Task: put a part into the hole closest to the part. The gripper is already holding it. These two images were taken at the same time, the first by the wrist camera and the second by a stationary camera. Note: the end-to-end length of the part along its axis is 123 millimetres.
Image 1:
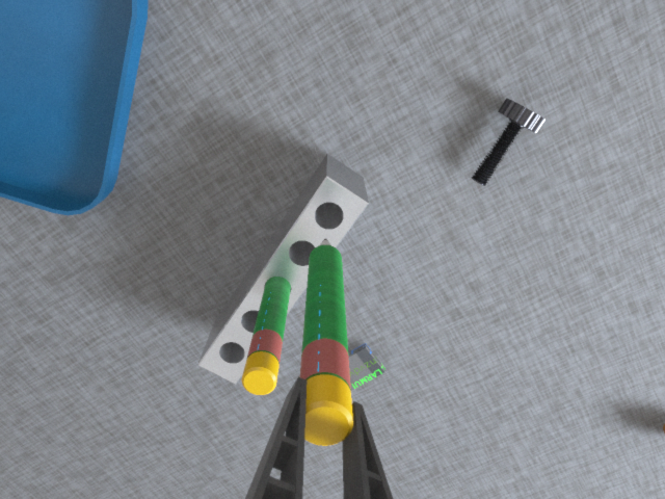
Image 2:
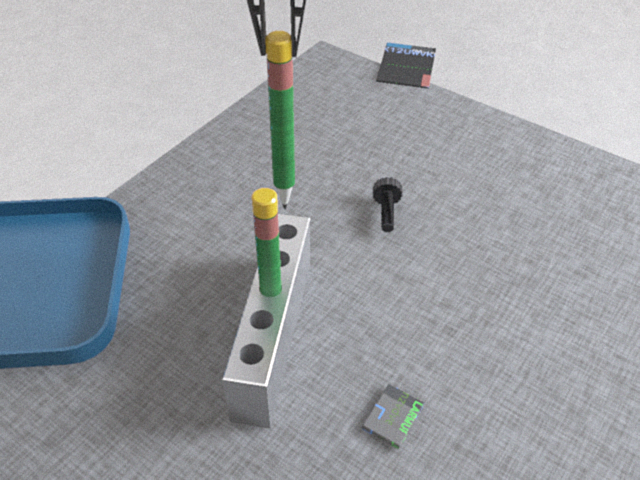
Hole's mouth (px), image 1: (329, 215)
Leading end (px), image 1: (325, 239)
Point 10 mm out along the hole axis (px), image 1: (329, 222)
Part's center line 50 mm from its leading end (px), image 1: (325, 289)
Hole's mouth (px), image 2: (286, 231)
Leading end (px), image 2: (285, 208)
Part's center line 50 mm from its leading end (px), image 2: (282, 147)
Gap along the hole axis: 25.0 mm
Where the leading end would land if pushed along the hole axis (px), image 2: (286, 235)
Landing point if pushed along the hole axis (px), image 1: (325, 221)
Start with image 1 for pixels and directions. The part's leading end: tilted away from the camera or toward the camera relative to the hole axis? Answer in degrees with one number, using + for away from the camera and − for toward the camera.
1
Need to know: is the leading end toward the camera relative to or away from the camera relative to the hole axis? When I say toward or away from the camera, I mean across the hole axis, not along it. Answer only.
Away
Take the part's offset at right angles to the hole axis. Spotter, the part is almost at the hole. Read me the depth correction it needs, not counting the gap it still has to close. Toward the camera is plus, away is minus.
+2.8 mm
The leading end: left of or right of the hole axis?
Left
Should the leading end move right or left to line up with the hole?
Right
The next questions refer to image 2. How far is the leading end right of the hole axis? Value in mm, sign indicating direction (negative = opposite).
-0.5
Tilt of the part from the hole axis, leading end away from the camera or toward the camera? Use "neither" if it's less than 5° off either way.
neither
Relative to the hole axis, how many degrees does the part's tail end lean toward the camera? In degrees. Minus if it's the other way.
-1
